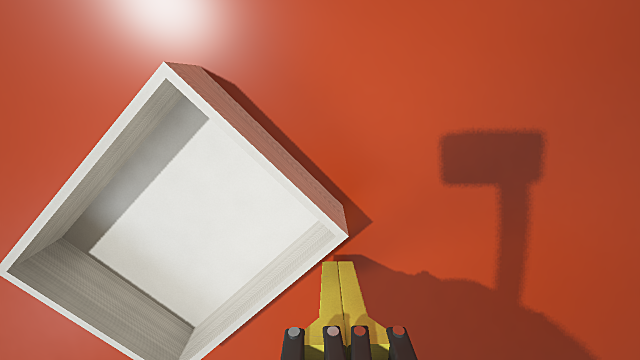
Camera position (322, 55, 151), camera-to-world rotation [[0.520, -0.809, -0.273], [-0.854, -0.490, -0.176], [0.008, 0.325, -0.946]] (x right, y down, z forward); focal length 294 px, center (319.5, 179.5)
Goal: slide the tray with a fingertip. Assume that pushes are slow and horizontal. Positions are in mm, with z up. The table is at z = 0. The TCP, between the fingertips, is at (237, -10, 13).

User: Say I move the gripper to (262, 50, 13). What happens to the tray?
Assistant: It slides, and turns counterclockwise by about 30° (seen from above).
